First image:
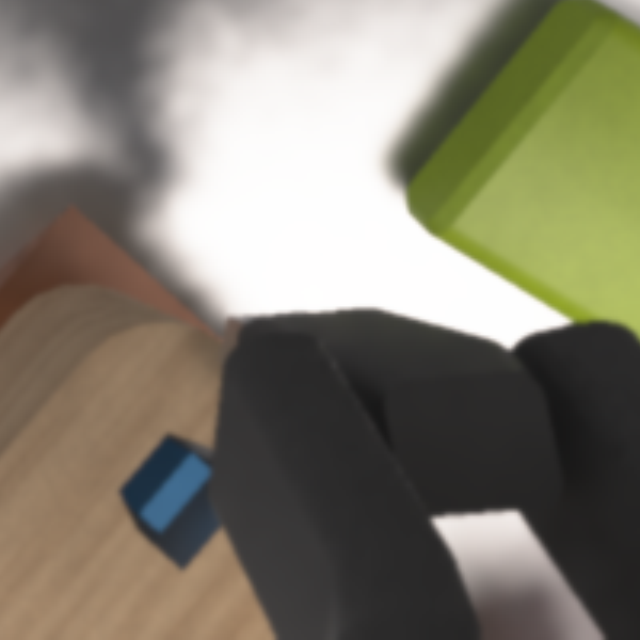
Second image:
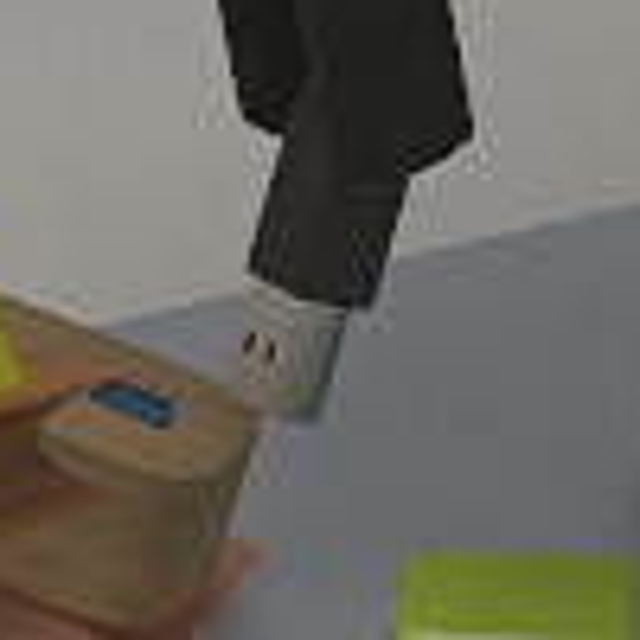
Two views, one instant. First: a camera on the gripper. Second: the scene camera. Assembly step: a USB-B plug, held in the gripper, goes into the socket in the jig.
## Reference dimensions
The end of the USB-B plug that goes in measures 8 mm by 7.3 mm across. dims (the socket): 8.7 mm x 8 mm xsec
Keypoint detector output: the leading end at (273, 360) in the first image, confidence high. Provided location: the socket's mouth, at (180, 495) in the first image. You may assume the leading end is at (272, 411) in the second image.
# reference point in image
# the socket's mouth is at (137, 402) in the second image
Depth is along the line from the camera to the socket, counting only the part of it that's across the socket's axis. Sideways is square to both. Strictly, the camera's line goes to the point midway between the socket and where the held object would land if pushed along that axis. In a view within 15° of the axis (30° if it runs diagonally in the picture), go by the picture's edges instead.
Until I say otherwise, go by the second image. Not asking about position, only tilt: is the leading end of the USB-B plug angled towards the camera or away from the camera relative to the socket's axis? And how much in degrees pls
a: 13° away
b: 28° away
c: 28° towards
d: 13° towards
d
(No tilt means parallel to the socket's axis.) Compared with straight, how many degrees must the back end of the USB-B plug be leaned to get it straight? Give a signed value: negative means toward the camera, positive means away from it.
-13°
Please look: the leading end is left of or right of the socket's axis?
right
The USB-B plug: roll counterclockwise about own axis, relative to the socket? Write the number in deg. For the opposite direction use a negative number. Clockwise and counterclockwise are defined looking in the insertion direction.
-41
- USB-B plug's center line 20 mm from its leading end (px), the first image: (364, 398)
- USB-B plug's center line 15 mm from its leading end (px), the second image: (316, 261)
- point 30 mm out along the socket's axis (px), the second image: (222, 118)
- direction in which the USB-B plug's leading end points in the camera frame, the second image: [-0.28, 0.96, -0.04]
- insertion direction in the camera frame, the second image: [-0.28, 0.94, 0.19]
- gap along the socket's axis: 3.1 mm
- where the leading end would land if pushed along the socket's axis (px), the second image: (263, 440)
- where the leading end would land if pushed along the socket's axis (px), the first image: (253, 350)
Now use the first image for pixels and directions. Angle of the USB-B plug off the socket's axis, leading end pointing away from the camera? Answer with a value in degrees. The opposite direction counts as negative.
+13
